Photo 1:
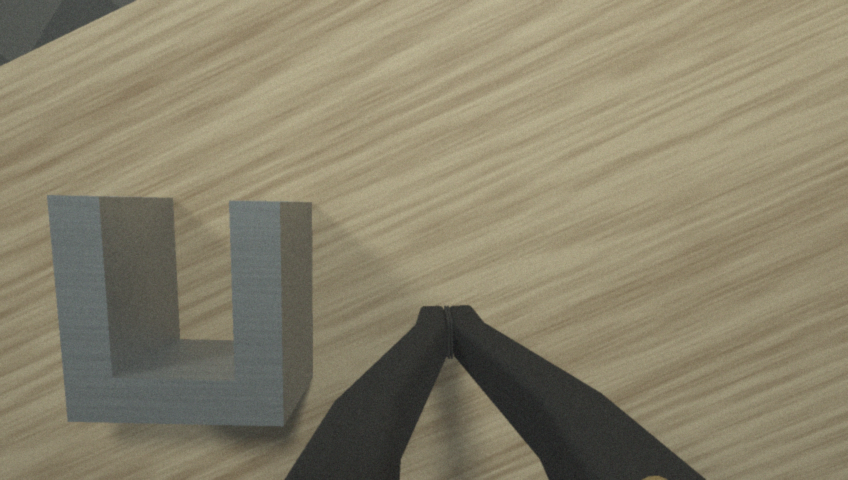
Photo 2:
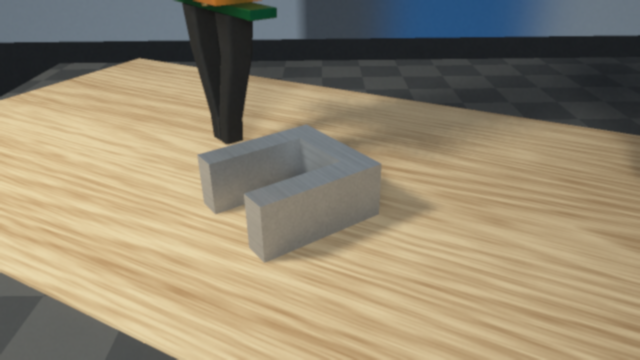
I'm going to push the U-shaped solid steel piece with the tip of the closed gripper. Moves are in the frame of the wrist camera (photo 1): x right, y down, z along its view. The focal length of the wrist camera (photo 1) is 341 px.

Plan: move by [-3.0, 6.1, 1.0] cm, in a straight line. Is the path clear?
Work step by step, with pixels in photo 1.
Path of the gripper's tip: [446, 322] to [377, 456]
Height above the table: 1.2 cm to 0.8 cm
Nothing is in the way.
Answer: Yes
